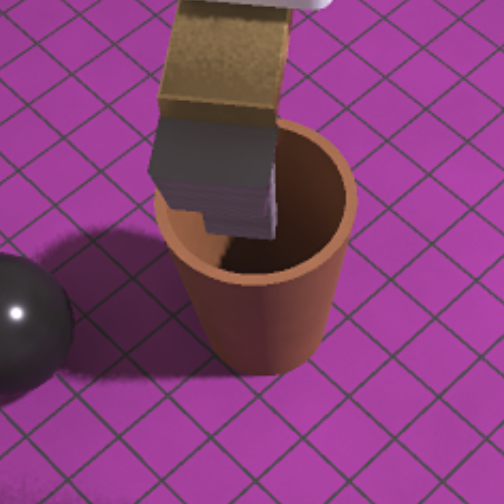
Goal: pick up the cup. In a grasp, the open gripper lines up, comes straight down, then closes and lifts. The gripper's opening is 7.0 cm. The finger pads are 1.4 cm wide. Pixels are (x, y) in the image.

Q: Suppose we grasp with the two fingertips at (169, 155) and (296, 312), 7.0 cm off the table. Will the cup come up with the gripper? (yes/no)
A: yes
